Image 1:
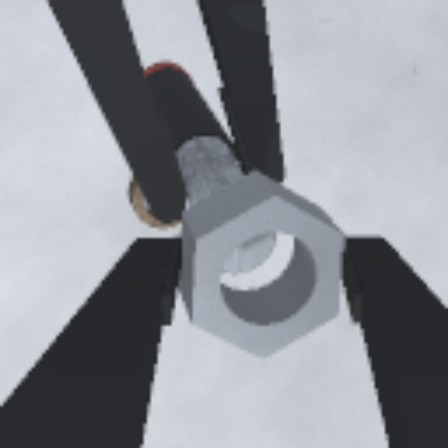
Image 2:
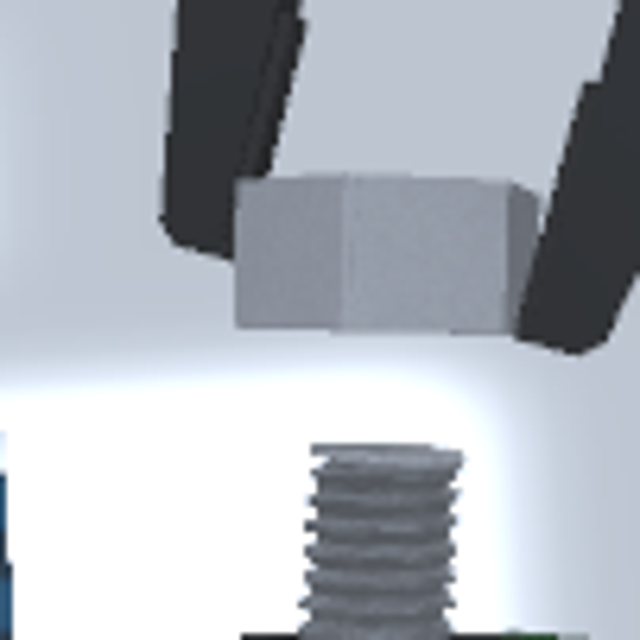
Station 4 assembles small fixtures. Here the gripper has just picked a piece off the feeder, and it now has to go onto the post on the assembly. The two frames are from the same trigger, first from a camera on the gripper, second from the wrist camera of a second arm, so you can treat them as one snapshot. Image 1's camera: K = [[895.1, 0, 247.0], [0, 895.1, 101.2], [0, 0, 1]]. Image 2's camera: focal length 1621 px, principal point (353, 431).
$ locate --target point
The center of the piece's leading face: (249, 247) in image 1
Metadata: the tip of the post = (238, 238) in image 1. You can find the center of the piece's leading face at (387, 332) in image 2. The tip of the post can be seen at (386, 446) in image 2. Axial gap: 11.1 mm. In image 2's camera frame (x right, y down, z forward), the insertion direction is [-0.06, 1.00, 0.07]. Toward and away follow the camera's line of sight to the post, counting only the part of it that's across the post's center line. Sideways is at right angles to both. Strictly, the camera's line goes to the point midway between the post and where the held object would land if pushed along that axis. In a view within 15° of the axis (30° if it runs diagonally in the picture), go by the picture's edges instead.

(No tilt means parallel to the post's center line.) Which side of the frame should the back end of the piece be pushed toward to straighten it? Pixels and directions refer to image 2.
Right
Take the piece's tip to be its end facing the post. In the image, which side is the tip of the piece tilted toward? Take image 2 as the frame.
Right
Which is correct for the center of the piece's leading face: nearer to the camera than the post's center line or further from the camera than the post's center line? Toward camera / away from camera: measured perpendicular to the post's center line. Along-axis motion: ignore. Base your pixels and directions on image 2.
Nearer
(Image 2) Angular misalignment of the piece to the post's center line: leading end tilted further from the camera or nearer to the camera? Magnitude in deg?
0 degrees
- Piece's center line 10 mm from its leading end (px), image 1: (263, 270)
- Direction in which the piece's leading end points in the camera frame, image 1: [-0.24, -0.24, 0.94]
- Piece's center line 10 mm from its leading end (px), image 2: (390, 226)
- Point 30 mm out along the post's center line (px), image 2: (406, 135)
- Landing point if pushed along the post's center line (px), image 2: (380, 448)
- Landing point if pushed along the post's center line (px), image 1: (238, 224)
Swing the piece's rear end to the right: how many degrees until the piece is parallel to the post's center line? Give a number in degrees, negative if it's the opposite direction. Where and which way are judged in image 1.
-2
